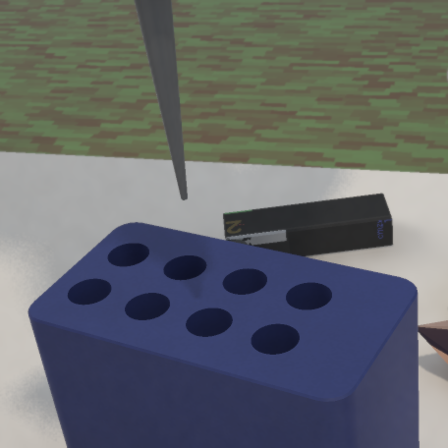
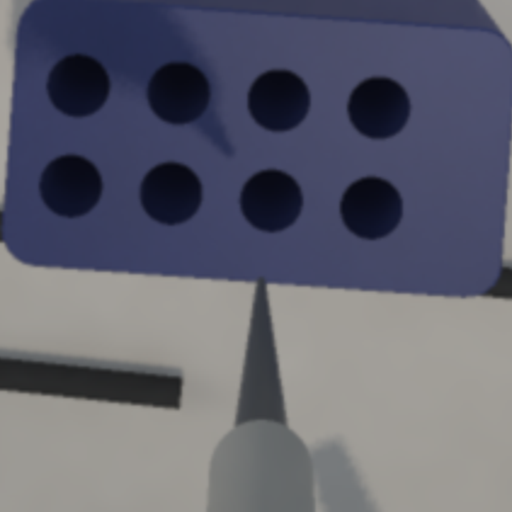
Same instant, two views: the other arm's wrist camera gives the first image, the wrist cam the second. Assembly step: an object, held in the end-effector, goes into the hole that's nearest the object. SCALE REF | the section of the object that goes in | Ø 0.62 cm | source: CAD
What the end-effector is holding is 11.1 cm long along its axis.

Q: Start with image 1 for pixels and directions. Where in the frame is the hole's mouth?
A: [209, 322]

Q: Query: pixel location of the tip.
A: [184, 198]

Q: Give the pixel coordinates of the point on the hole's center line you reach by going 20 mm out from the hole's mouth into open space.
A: [195, 237]

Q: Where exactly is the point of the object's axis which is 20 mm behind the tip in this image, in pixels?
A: [168, 97]

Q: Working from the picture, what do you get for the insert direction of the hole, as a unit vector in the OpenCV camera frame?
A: [0.11, 0.81, 0.58]

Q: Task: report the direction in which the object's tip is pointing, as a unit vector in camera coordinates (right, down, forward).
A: [0.10, 0.81, 0.58]

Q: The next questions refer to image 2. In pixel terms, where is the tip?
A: [261, 281]

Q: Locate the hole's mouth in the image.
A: [271, 200]

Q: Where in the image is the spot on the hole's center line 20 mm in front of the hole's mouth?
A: [271, 259]

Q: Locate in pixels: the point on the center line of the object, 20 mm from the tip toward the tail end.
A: [261, 364]

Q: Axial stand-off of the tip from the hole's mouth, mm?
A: 28 mm

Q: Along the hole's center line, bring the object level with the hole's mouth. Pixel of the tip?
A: [261, 196]

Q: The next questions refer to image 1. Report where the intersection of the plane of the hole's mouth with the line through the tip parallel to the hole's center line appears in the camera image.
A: [204, 318]

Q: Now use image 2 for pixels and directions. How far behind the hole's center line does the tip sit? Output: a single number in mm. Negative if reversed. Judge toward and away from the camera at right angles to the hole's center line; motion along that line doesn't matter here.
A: -1

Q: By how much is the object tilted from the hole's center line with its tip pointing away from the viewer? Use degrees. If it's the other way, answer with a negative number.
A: 0.1

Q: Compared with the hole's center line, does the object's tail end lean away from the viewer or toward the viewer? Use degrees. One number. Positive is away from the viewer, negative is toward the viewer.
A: -0.1

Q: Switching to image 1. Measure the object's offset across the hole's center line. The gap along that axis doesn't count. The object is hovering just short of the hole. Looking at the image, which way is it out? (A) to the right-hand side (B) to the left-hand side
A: B

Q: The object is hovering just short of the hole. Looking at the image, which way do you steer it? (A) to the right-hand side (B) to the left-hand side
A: A
